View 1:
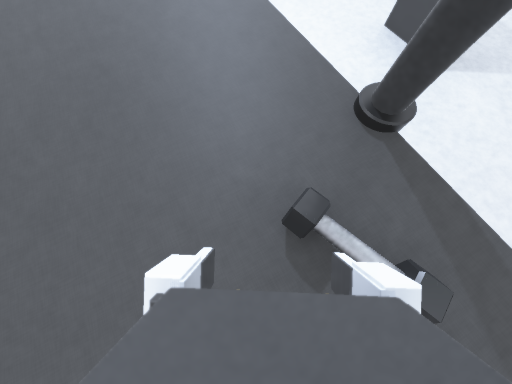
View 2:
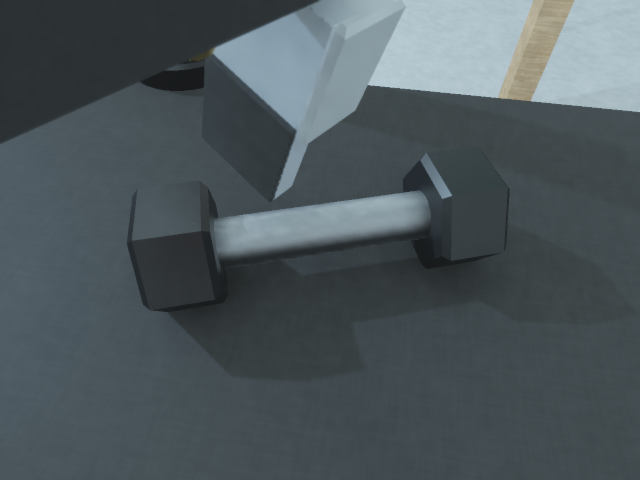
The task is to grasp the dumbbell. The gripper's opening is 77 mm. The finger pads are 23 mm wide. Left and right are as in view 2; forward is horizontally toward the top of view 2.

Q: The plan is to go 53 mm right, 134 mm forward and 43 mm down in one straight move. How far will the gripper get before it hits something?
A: All the way
